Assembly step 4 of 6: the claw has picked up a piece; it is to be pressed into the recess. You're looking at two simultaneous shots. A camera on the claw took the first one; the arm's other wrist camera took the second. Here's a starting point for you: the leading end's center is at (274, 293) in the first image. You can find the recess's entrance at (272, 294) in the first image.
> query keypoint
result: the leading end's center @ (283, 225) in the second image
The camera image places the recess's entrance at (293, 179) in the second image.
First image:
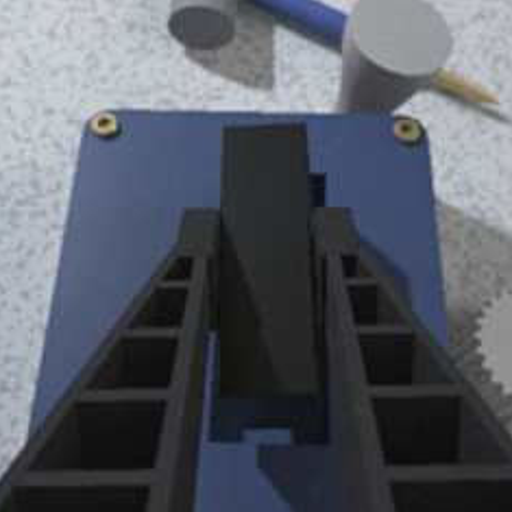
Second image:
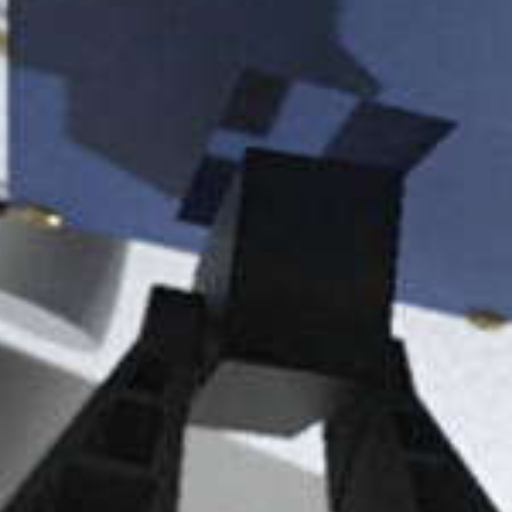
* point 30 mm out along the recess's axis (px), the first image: (272, 232)
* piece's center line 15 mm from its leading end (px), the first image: (268, 262)
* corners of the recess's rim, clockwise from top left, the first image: (225, 170), (326, 173), (330, 445), (207, 442)
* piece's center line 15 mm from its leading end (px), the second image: (270, 345)
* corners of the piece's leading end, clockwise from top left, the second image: (249, 145), (400, 169), (308, 282), (197, 265)
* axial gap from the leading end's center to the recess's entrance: 7 mm
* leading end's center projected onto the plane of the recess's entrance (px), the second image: (294, 173)
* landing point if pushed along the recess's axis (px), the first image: (274, 305)
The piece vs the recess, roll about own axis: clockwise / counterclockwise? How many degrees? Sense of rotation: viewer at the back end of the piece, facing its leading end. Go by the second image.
2° counterclockwise
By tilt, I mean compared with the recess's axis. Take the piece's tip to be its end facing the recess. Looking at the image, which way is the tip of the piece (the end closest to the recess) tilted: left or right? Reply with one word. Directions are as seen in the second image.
left
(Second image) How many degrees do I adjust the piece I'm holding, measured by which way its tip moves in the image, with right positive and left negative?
4°
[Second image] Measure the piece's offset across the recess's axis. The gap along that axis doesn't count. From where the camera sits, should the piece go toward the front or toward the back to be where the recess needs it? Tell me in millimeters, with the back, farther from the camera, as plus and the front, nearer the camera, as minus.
+2 mm
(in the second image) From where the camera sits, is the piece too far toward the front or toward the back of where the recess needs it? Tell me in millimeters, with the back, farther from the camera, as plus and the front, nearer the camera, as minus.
-2 mm
